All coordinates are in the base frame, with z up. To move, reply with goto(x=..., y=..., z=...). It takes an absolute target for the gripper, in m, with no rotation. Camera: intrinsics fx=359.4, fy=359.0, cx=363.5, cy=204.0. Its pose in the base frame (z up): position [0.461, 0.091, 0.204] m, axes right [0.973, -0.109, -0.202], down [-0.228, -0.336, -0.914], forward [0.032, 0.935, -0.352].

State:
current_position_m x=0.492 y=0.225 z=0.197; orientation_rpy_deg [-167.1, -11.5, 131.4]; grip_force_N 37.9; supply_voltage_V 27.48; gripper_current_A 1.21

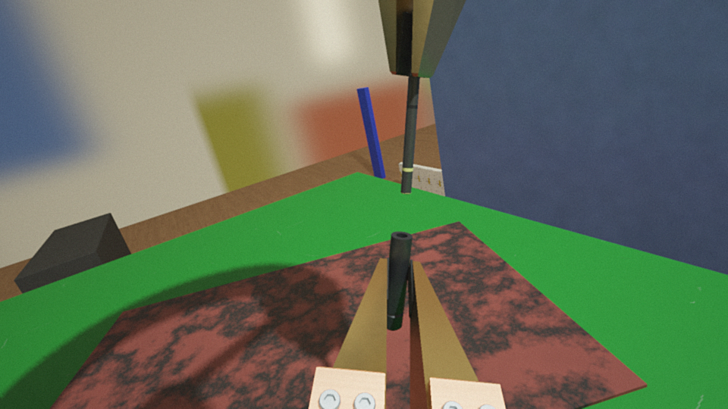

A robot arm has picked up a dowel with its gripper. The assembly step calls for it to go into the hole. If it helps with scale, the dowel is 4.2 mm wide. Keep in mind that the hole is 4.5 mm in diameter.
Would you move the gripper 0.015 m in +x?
goto(x=0.507, y=0.225, z=0.197)
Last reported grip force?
37.9 N
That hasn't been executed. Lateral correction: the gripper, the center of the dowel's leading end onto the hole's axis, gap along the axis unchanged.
goto(x=0.491, y=0.218, z=0.198)
